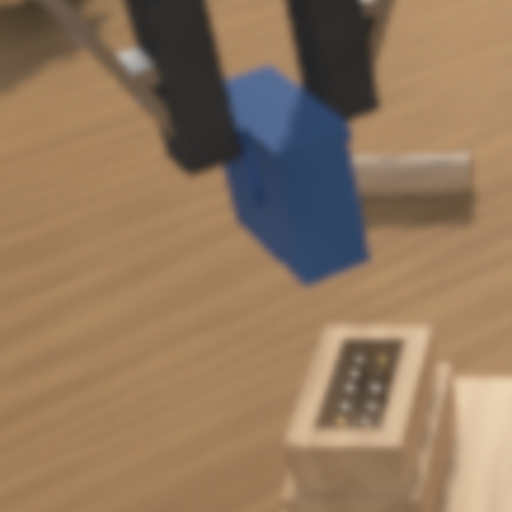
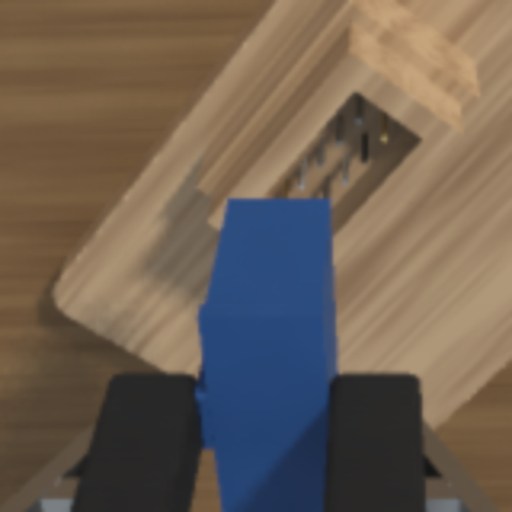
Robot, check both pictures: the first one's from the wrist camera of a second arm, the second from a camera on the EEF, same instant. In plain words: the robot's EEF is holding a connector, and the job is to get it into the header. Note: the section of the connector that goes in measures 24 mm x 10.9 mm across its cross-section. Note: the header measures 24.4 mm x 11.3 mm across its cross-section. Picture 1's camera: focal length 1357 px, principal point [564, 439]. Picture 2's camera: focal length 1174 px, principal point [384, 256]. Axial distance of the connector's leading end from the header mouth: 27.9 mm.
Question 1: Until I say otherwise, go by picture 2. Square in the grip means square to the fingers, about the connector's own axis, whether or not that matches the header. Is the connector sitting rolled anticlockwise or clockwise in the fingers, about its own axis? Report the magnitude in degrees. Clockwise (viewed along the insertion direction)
1 deg anticlockwise
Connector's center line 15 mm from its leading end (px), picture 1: [282, 153]
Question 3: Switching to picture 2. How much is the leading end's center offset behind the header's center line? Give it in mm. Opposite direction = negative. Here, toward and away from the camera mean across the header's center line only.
-1
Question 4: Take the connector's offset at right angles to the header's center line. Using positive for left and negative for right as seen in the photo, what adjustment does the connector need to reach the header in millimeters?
-4 mm
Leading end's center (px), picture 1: [302, 241]
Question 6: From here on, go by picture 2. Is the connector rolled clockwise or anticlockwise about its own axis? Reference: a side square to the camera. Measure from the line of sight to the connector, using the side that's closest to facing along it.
Anticlockwise
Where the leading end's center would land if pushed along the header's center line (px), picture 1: [333, 386]
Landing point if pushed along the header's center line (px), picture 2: [300, 167]
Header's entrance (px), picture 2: [332, 179]
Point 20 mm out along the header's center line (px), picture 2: [326, 263]
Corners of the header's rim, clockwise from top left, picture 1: [342, 338], [406, 338], [381, 430], [311, 429]
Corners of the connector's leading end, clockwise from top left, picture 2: [228, 197], [330, 196], [338, 372], [245, 373]
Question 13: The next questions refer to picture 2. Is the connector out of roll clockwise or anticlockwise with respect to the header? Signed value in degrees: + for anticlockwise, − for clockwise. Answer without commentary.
+39
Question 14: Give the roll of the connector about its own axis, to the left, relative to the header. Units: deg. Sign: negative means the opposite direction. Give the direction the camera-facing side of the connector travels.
+39
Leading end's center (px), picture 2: [286, 289]
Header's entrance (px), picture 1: [360, 382]
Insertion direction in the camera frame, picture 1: [0.06, 0.76, 0.65]
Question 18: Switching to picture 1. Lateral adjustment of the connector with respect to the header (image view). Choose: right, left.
Right
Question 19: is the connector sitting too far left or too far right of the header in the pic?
too far left
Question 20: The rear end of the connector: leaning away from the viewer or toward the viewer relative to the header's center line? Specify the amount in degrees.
0 deg
